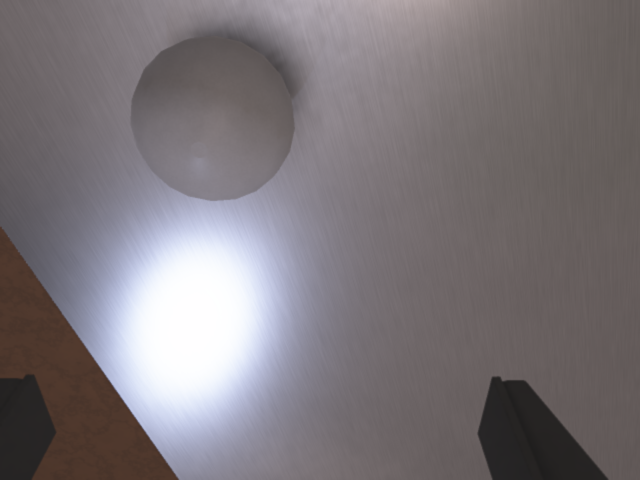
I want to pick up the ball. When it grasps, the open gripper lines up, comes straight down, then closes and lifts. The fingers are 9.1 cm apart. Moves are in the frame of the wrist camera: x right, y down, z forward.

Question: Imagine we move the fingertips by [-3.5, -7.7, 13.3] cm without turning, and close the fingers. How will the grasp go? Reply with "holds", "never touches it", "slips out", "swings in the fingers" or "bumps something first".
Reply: holds

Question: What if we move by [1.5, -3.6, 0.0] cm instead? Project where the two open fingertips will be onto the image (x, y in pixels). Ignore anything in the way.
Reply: [116, 228] and [553, 231]

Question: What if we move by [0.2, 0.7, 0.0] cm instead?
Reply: [57, 437] and [494, 438]
